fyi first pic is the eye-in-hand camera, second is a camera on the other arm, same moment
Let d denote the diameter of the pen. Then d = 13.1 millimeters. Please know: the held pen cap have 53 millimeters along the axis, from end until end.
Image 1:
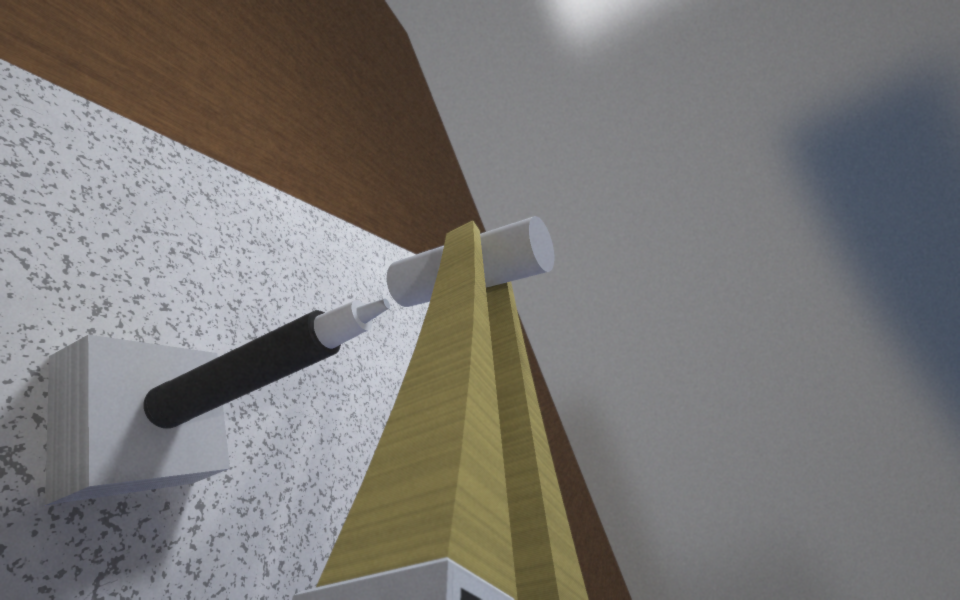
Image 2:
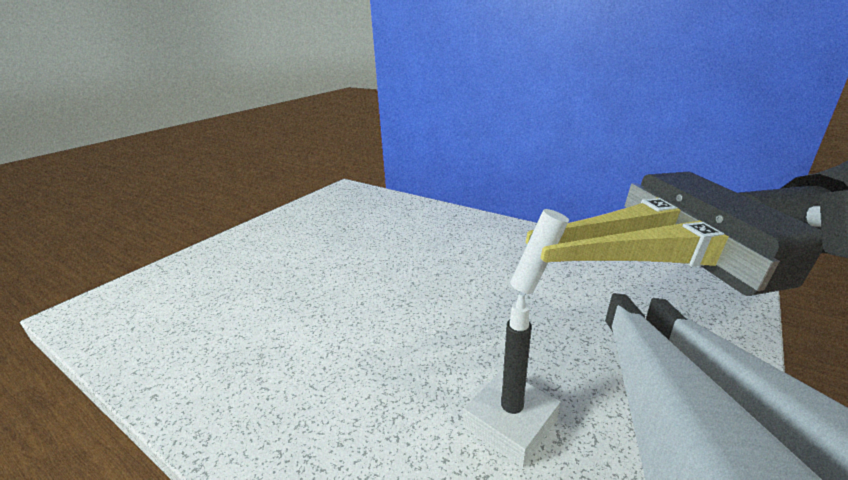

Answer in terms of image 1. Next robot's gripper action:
Swing the held pen cap's tail end 7.5 degrees toward the top of the picture and 18.1 degrees away from the viewer, pivoting on its leading end. Shift the held pen cap 4 mm toward the bottom of the picture. Then push it straight on.
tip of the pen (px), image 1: [386, 303]
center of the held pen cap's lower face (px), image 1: [402, 284]
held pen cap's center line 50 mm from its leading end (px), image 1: [531, 246]
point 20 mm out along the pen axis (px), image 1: [436, 280]
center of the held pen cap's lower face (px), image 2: [522, 286]
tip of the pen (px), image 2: [521, 294]
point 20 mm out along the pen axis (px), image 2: [524, 269]
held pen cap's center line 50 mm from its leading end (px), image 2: [553, 220]
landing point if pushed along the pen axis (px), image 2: [521, 297]
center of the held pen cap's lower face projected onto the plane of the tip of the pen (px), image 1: [382, 293]
